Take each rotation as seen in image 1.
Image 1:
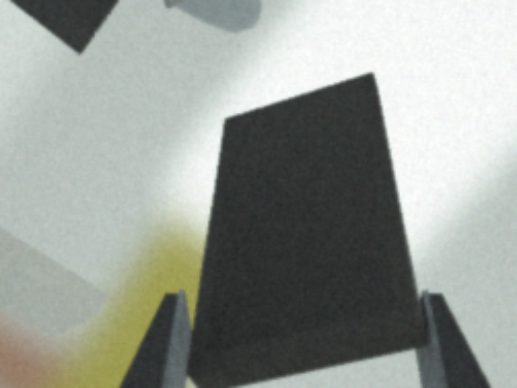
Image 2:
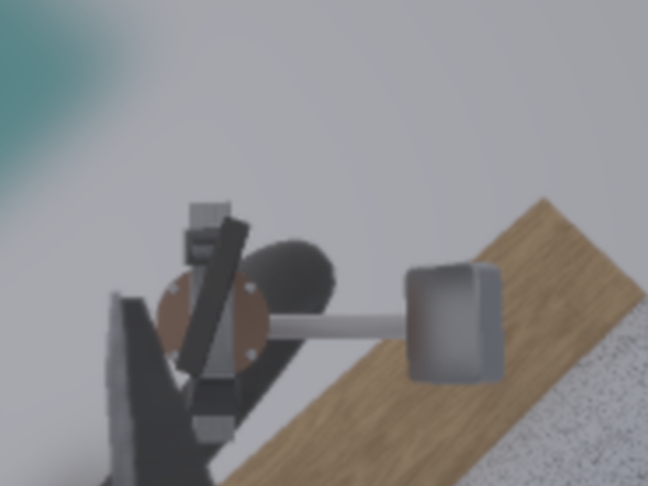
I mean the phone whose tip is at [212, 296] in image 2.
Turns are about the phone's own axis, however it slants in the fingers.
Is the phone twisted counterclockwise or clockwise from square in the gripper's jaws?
counterclockwise
